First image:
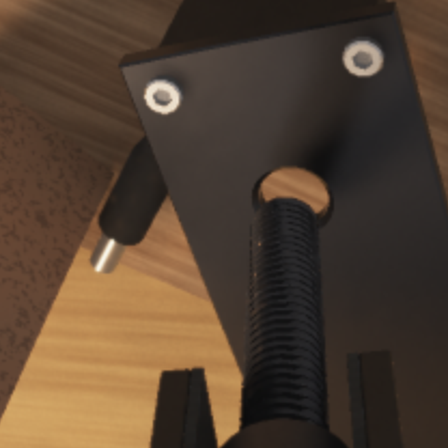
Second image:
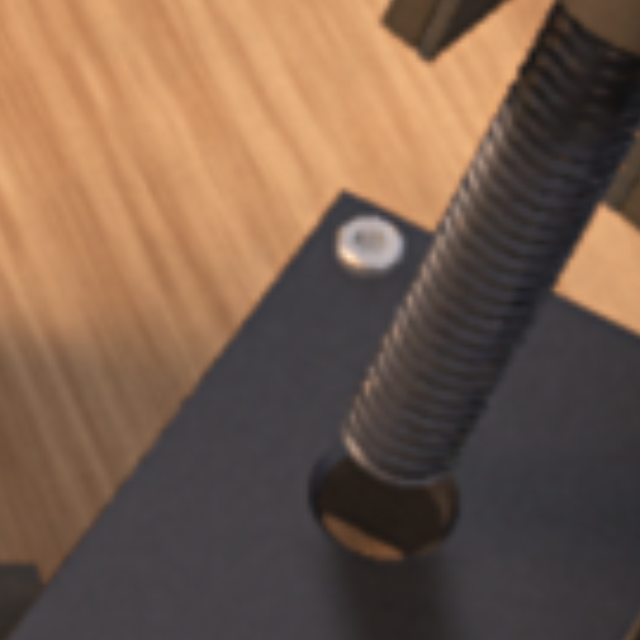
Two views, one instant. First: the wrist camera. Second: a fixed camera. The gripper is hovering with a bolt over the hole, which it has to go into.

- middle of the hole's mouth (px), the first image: (292, 201)
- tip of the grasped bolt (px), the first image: (285, 225)
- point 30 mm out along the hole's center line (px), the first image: (259, 331)
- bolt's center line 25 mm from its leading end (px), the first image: (284, 316)
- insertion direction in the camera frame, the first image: [0.08, -0.54, 0.84]
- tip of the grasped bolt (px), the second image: (398, 439)
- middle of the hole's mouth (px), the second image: (383, 496)
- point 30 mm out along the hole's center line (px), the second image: (422, 267)
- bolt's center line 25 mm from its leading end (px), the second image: (497, 253)
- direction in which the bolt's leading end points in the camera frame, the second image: [-0.20, 0.70, 0.69]
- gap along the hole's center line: 7 mm
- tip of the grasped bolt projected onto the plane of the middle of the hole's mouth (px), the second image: (390, 491)
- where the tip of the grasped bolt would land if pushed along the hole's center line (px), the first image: (292, 197)
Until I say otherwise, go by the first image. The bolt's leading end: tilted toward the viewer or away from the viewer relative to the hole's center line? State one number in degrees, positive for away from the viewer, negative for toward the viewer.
9.7
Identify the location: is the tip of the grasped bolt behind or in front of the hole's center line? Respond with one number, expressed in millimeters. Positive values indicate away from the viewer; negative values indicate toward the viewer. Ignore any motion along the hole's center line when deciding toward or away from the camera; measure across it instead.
-1
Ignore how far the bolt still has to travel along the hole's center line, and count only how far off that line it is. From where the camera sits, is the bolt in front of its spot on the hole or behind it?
in front
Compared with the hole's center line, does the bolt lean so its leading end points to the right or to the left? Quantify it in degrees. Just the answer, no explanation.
6.3° left
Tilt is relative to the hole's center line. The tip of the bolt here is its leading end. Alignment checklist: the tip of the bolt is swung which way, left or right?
left
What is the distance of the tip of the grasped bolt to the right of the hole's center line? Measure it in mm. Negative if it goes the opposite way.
0
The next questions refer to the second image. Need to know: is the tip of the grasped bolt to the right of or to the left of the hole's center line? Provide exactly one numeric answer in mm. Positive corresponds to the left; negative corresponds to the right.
0
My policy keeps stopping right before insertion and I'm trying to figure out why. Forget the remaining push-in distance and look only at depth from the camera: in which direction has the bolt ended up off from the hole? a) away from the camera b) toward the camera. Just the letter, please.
a
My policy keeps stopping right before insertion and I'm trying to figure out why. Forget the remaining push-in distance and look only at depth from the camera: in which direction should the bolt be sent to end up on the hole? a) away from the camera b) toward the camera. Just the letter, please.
b
